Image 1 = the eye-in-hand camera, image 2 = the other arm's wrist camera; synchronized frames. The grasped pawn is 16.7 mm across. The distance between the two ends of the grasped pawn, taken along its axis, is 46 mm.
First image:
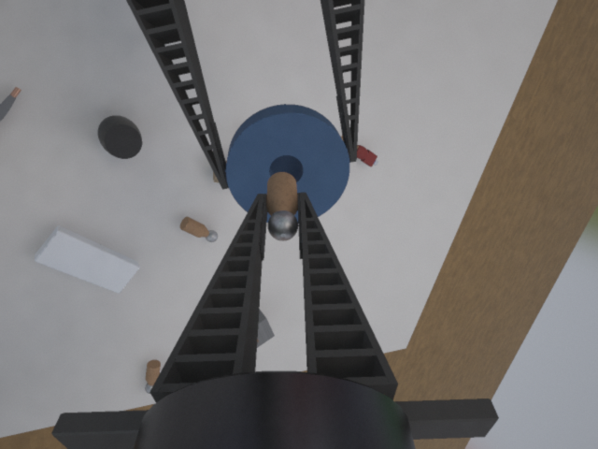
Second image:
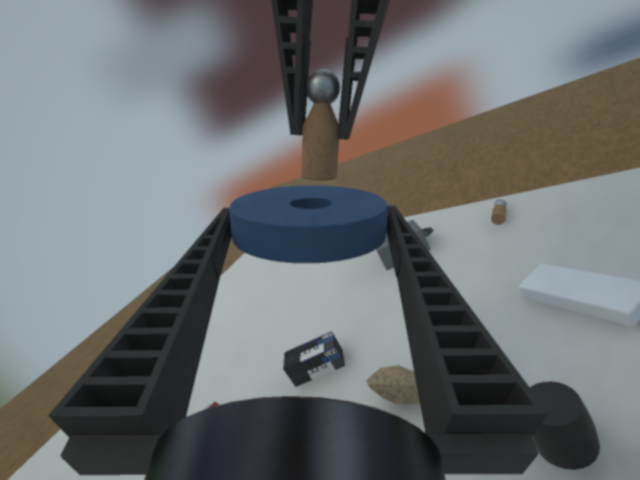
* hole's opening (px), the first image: (286, 171)
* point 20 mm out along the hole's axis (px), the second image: (310, 160)
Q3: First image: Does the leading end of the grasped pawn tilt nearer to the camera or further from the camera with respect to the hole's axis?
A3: nearer
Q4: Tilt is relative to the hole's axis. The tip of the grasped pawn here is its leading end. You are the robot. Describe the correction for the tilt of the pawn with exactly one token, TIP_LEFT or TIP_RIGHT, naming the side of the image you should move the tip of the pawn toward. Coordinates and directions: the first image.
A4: TIP_LEFT
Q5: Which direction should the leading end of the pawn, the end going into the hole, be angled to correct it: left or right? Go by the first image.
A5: left
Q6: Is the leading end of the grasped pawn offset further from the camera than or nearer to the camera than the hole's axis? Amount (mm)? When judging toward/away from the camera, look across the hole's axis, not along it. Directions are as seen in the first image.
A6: further, 2.0 mm
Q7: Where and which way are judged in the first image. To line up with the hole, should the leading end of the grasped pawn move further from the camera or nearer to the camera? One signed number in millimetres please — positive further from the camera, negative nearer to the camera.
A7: -2.0
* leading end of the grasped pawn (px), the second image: (318, 177)
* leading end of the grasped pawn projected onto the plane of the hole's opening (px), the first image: (280, 174)
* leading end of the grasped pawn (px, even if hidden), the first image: (281, 184)
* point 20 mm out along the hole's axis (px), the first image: (288, 187)
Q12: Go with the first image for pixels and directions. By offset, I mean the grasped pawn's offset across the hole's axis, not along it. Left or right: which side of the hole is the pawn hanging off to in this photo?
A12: left
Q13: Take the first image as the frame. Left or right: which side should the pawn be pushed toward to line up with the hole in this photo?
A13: right
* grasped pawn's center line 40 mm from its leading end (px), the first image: (282, 227)
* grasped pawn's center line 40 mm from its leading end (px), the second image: (323, 84)
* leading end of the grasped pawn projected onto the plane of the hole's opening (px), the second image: (319, 202)
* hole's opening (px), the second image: (310, 203)
